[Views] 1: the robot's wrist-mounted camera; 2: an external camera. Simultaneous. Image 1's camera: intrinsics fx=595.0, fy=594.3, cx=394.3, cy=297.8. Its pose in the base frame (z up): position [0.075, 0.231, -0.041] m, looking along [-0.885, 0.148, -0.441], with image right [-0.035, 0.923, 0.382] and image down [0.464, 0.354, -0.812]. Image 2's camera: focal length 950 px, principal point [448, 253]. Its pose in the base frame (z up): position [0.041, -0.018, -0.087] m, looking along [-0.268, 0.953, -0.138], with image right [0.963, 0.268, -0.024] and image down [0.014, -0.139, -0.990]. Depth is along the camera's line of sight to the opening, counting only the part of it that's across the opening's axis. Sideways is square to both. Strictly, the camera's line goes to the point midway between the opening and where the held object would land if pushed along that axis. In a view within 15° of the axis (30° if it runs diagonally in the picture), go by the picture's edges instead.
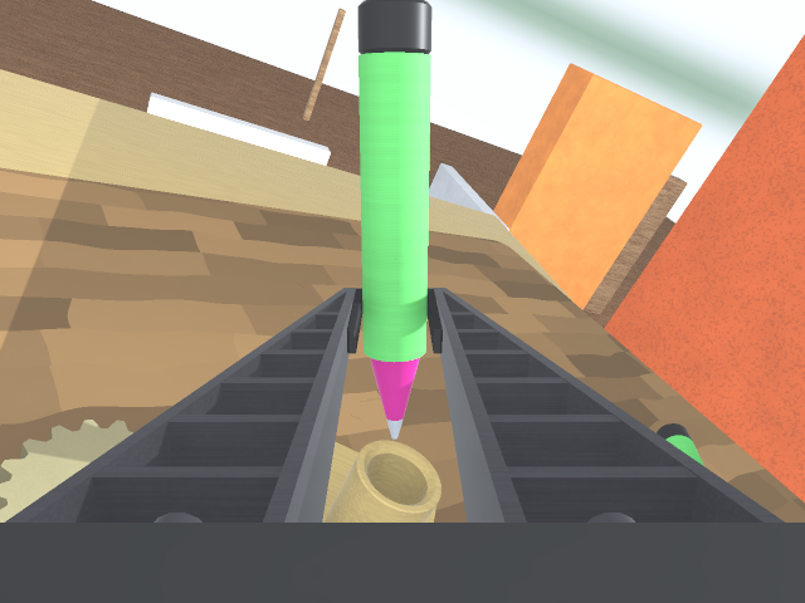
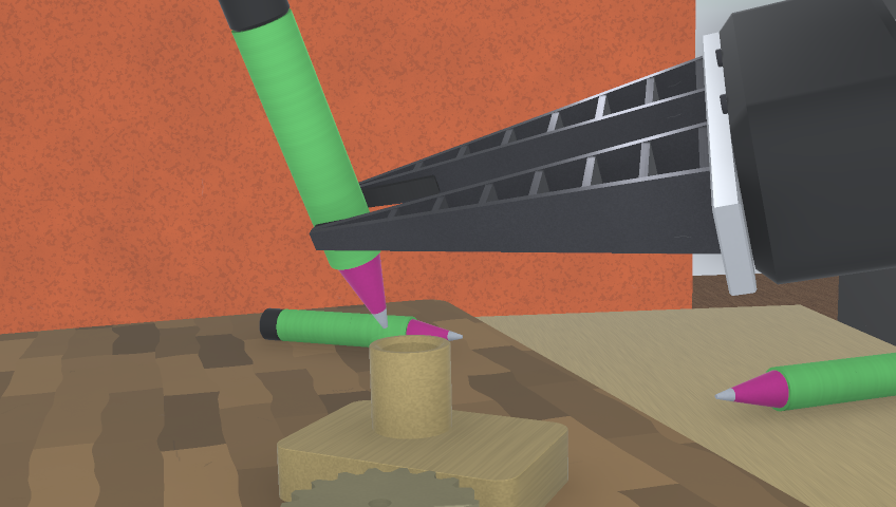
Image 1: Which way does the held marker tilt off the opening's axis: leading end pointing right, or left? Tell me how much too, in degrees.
right, 24.8 degrees

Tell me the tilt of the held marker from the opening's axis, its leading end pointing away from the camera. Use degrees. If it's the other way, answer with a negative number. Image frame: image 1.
-3.6

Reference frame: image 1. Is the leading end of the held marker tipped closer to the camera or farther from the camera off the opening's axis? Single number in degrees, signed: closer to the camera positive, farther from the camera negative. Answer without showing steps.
+3.6

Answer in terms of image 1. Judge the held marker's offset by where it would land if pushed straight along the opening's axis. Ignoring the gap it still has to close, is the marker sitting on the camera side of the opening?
No

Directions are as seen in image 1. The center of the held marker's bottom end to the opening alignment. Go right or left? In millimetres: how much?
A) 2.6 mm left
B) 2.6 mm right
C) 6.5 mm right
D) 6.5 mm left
C
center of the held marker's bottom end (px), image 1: [394, 437]
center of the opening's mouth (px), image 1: [400, 473]
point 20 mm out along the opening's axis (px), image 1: [427, 424]
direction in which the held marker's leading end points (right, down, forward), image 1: [0.00, 0.96, 0.29]
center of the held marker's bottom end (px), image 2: [385, 326]
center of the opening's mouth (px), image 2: [409, 343]
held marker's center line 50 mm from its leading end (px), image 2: [331, 194]
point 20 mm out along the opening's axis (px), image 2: [408, 284]
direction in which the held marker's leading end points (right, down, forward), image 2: [0.30, 0.85, 0.44]
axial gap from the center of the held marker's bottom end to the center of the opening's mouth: 6.4 mm
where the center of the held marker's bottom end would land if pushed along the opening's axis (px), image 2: [386, 346]
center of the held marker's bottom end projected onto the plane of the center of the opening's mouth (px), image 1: [386, 452]

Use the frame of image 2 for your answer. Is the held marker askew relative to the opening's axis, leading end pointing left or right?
right

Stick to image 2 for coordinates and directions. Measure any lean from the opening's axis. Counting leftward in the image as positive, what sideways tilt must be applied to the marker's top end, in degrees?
-17.3°
